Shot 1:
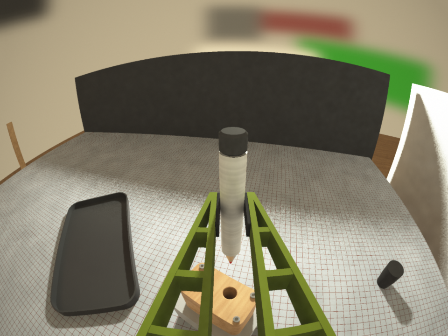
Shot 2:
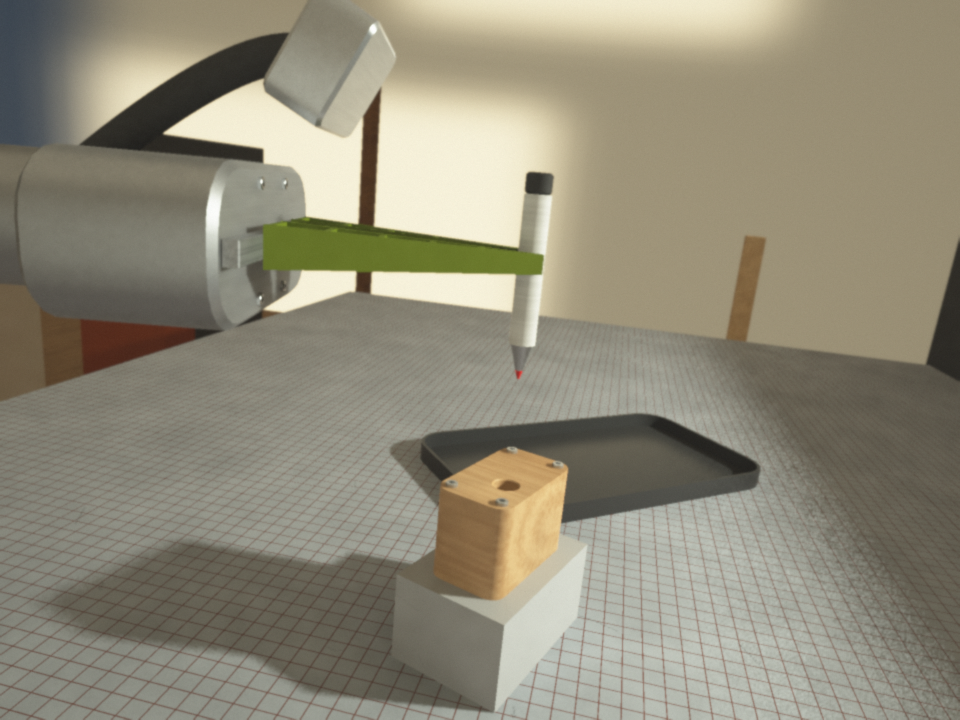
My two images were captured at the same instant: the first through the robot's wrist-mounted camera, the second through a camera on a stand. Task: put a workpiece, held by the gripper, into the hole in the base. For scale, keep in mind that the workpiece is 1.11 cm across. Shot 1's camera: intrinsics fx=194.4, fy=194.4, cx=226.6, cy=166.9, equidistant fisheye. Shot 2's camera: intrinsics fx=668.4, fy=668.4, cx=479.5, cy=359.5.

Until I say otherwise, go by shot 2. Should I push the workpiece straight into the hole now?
Yes. It's lined up and straight, so push it straight in.
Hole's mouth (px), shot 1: (229, 293)
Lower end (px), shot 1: (230, 262)
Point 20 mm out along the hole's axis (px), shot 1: (230, 283)
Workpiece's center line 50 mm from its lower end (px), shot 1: (232, 204)
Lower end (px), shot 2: (517, 378)
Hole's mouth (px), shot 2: (506, 484)
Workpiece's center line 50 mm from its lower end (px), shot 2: (530, 261)
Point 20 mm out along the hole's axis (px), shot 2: (510, 442)
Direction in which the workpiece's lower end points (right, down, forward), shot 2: [-0.09, 0.96, 0.25]
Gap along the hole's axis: 49 mm
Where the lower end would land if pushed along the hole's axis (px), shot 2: (506, 484)
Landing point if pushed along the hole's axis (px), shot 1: (229, 293)
